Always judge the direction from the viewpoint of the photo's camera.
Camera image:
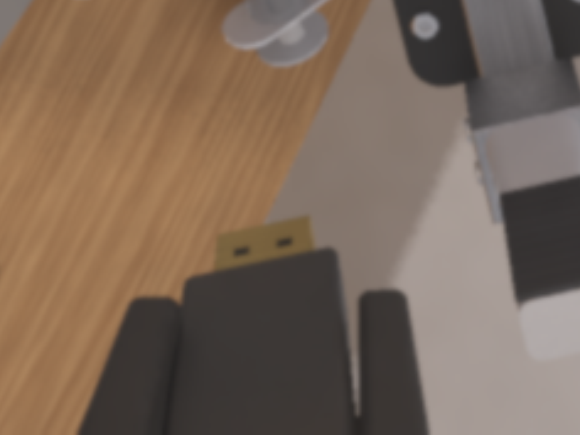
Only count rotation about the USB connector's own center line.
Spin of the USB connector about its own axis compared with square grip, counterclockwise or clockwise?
Counterclockwise
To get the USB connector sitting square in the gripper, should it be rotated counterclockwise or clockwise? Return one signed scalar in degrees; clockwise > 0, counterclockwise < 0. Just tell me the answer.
9
